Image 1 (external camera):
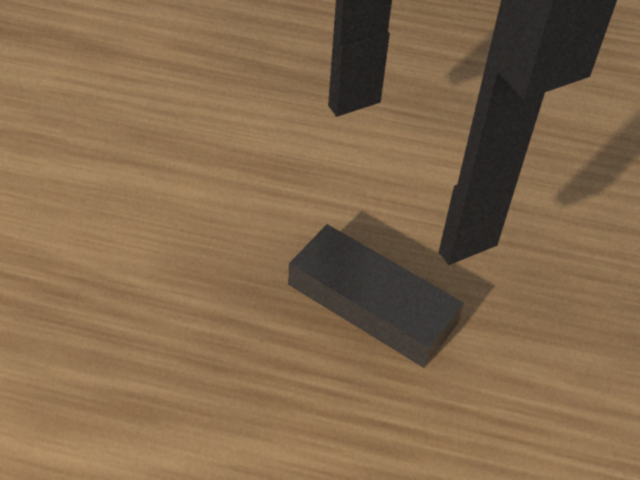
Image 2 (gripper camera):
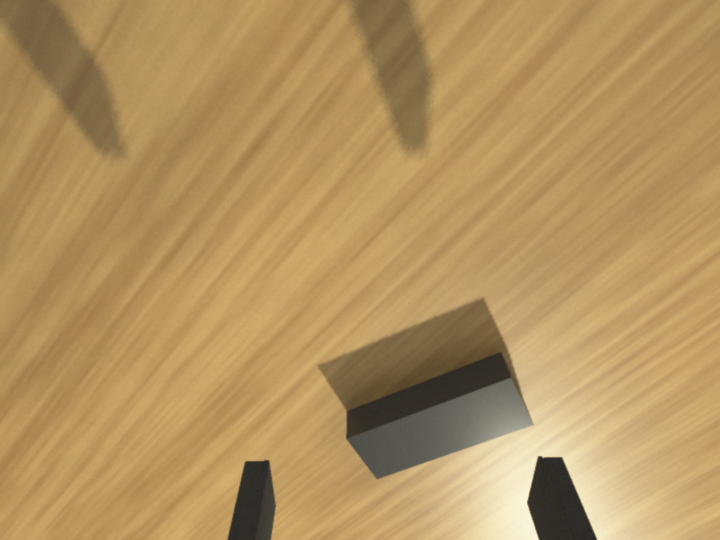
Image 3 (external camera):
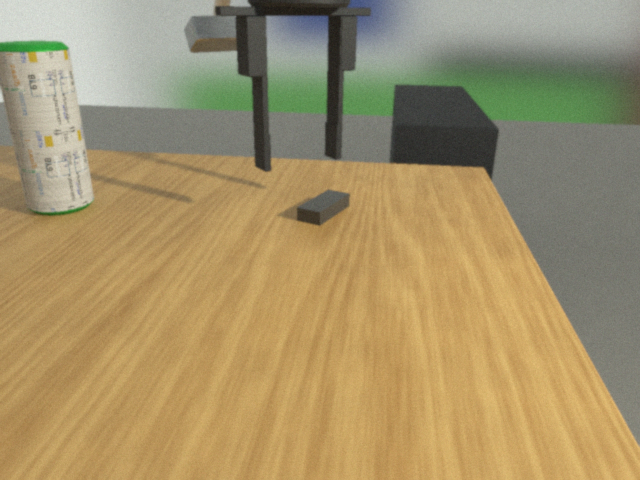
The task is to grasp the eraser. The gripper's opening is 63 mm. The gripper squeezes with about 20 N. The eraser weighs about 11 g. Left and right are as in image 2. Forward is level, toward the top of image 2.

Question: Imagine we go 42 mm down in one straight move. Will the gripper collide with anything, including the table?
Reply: Yes.
